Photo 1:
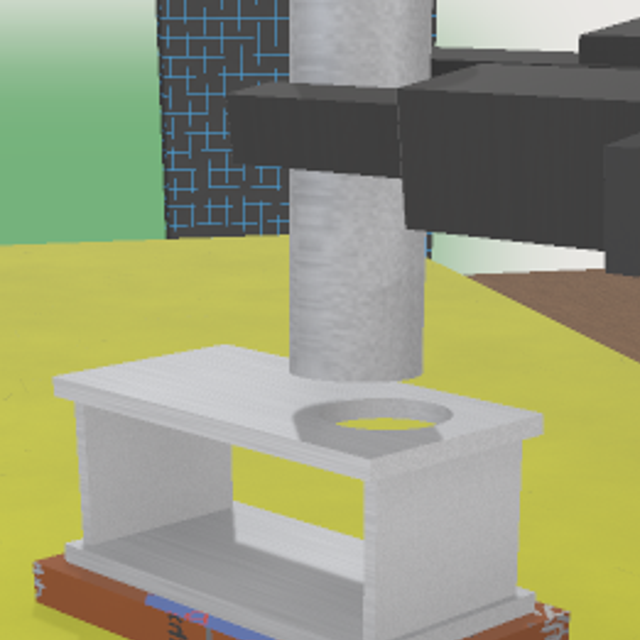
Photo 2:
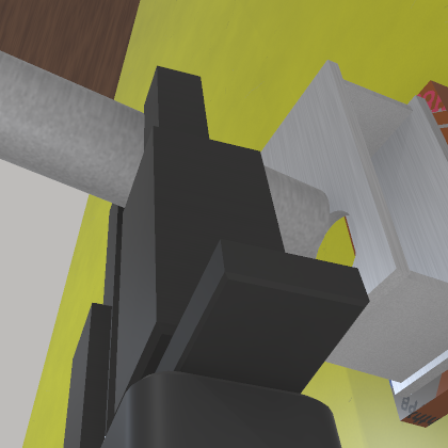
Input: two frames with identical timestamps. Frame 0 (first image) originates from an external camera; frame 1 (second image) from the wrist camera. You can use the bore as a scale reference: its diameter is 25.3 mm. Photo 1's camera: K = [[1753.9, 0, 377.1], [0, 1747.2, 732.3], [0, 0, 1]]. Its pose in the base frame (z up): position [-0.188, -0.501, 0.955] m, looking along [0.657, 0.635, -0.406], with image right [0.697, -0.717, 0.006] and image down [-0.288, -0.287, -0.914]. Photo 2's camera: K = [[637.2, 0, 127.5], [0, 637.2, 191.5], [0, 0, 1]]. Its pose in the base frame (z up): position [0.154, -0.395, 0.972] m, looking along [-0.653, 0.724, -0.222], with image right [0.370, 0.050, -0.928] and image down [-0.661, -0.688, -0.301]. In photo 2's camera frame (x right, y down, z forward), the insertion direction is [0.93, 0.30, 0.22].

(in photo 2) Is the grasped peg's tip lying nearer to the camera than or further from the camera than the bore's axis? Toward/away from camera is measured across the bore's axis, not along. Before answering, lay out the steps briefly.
Photo 2: tip at (301, 230), bore at (328, 254)
Photo 1: tip at (355, 372), bore at (385, 413)
Let g be the gap along the axis, d the offset away from photo 2's camera, and s the offset downward in photo 2
s ≈ -4.1 mm
In photo 2 it looks 8.9 mm out along the axis: 0.86 g + 0.52 d + 0.01 s = 8.9
In photo 1 it looks -5.7 mm across the axis (right is positive): -1.0 d - 0.05 s = -5.7
Solving: g = 6.8 mm, d = 5.9 mm
Answer: further

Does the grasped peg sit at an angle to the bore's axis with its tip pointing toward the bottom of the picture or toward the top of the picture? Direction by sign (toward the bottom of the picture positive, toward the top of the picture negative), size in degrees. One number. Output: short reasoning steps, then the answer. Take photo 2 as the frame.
Tip at (301, 230)
50 mm back along its center line: (143, 164)
If it were straight, that would be at (139, 176)
The difference has a component of 12.4 px toward the top of the picture
At about 3.75 px/mm, that's 12.4 / 3.75 = 3.3 mm
Its tail end leans asin(3.3 / 50) = 4° that way, so its tip points toward the bottom of the picture
Answer: 4
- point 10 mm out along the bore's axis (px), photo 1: (386, 360)
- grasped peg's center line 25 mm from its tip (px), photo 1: (357, 235)
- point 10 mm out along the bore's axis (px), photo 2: (297, 243)
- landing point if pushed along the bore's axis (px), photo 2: (322, 236)
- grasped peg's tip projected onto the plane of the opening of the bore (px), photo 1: (355, 407)

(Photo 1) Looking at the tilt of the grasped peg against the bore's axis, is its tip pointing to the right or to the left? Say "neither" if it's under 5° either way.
neither
